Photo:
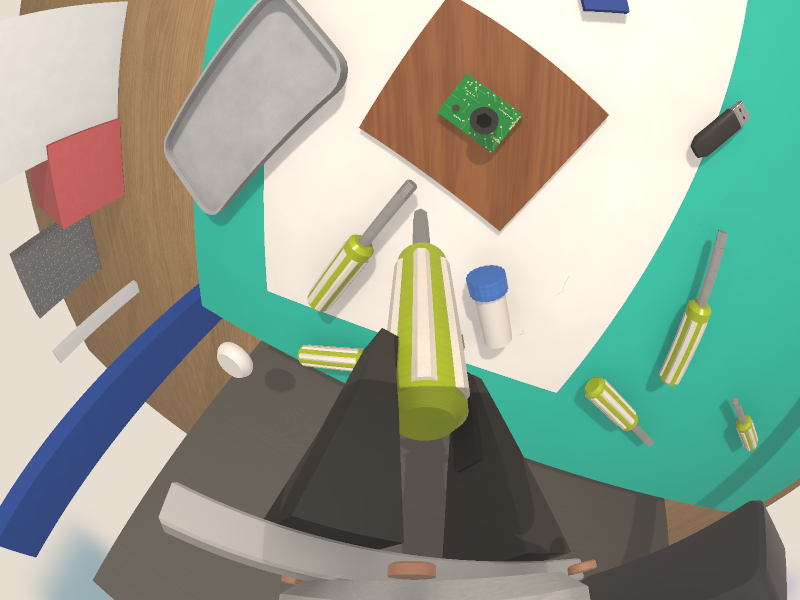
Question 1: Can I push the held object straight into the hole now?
Not yet. Tilt the held object's back end 14 degrees left, pivoting on its tip. Move the held object 3.01 cm right and 5.36 cm up in the image. Then guide it straight in.

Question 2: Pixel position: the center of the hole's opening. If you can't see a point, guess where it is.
(483, 120)

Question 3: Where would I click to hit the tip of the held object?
(420, 214)

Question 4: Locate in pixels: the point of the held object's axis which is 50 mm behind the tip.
(421, 255)

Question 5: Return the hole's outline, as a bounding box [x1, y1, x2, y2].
[476, 113, 491, 128]

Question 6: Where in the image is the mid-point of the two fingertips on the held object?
(425, 363)

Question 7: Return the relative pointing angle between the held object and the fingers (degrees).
0 degrees

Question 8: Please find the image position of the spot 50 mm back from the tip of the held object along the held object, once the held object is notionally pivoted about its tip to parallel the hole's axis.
(392, 254)

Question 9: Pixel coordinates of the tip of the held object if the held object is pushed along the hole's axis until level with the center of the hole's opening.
(424, 208)

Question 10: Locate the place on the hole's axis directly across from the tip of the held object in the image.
(482, 122)
